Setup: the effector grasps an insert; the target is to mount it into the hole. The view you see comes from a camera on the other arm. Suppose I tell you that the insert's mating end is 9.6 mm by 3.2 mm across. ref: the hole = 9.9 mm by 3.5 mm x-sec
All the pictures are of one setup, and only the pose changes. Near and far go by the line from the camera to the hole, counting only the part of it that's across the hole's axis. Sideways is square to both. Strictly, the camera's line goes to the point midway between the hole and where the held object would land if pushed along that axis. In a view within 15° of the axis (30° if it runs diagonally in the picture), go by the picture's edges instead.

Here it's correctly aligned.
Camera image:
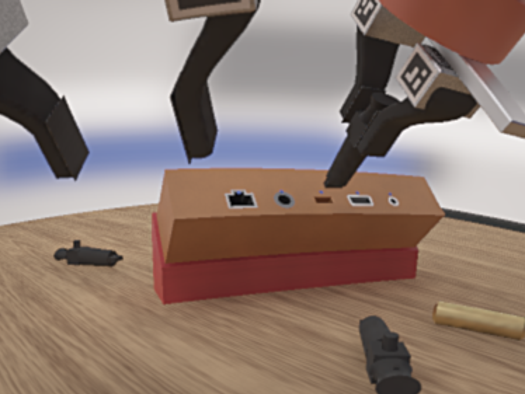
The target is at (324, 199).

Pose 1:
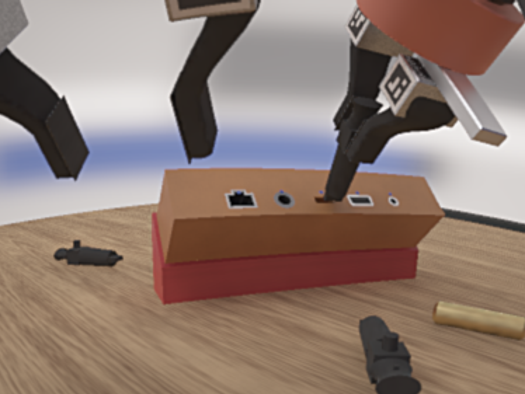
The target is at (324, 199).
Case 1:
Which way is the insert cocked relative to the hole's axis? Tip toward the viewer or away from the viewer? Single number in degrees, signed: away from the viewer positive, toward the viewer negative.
-5
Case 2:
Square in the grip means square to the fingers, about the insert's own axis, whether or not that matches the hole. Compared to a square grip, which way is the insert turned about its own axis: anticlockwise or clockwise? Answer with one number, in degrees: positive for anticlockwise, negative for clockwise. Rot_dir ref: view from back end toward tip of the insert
0
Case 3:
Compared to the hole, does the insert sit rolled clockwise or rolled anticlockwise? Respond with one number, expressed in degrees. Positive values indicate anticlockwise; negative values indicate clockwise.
-4
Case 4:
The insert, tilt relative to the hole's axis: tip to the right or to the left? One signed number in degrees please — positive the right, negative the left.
+10
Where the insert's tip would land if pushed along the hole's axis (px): (331, 202)
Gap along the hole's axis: 2.0 mm

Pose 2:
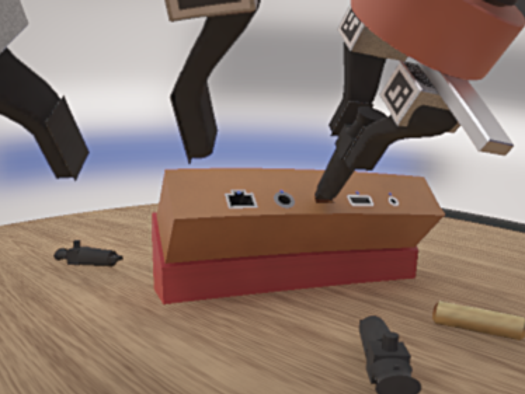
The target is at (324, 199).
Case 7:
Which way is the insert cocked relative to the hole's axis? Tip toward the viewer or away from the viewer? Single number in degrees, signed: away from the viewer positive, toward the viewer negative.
+1
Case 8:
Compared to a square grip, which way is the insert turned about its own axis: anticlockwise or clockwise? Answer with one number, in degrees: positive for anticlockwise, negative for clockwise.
-4
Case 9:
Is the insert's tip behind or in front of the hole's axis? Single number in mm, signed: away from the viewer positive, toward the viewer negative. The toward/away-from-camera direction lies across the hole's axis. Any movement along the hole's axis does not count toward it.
-1.0
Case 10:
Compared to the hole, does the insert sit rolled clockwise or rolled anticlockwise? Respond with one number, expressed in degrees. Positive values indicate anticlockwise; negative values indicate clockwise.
-4
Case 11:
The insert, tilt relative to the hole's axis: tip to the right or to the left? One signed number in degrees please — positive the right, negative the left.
+1
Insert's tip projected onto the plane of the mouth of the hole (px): (321, 199)
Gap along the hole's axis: 1.9 mm

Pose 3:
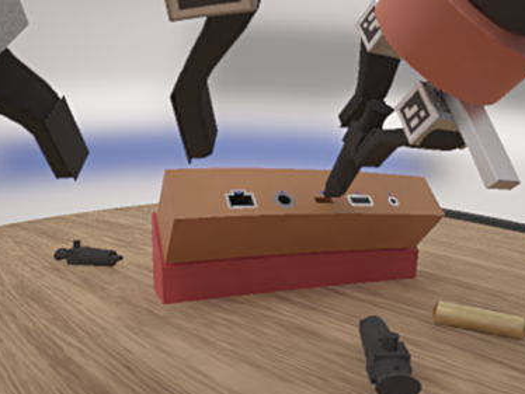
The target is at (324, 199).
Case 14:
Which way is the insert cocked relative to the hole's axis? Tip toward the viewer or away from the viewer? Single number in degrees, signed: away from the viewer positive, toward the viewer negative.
-3
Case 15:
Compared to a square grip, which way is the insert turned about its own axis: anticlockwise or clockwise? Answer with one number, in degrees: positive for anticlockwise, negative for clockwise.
0
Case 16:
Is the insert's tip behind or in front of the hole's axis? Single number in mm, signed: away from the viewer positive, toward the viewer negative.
+1.9
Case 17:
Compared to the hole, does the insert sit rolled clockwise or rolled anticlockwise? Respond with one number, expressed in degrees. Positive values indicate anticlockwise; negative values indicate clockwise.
+2
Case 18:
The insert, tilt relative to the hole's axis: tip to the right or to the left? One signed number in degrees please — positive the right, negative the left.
+2
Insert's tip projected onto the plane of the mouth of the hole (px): (328, 199)
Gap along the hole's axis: 3.3 mm

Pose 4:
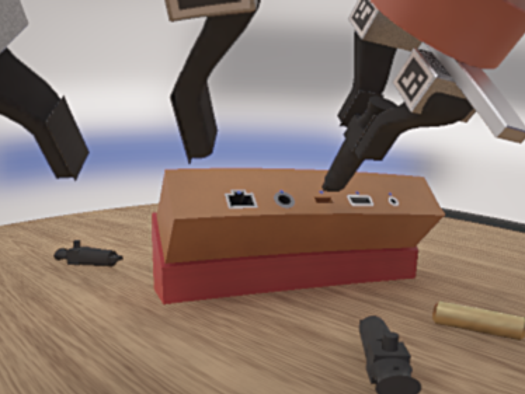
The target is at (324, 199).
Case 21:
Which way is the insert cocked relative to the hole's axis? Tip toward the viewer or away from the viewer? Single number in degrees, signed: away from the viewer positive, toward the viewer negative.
0
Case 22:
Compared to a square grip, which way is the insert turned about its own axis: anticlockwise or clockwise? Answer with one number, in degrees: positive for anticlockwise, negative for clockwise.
0
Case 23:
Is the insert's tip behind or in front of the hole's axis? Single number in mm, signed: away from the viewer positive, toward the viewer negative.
0.0
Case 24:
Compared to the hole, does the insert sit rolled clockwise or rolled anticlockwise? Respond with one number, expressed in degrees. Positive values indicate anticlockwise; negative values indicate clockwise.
0
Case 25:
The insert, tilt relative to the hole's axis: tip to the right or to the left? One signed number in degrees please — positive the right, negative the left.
0
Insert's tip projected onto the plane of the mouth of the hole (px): (324, 199)
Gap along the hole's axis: 7.9 mm

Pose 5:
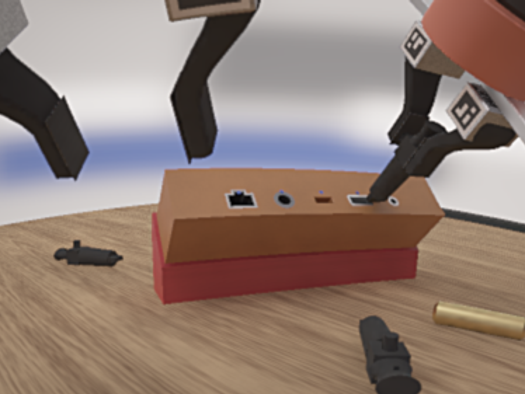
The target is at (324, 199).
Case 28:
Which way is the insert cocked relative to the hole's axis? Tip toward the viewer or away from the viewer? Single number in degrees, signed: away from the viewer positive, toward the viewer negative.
-4
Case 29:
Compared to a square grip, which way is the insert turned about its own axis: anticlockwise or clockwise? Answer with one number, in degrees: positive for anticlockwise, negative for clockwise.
+7
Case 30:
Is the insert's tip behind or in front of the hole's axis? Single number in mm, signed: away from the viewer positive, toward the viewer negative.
+19.7
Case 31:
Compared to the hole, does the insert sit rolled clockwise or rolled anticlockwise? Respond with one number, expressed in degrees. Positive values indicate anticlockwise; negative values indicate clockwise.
+7
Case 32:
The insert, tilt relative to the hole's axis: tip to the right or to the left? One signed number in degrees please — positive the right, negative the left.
-3
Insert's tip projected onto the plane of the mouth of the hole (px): (371, 202)
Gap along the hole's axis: 1.4 mm
